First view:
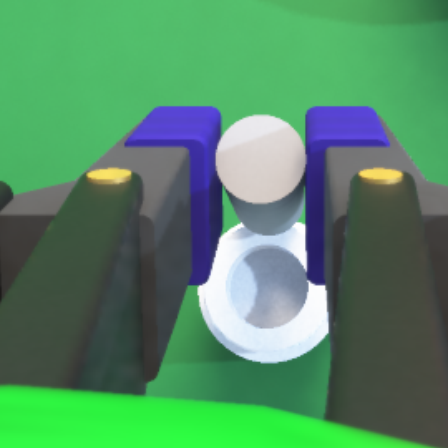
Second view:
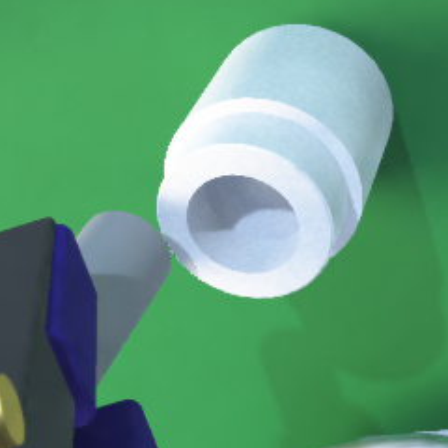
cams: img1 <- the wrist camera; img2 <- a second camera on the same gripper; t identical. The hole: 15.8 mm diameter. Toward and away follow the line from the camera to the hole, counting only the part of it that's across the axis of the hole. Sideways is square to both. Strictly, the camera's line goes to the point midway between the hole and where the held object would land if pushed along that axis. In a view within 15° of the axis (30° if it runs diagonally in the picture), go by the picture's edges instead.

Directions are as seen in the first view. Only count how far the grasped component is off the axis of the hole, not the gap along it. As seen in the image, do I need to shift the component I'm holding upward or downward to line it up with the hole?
downward
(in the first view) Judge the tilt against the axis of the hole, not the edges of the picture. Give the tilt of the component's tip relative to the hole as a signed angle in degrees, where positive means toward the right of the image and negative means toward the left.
-2°
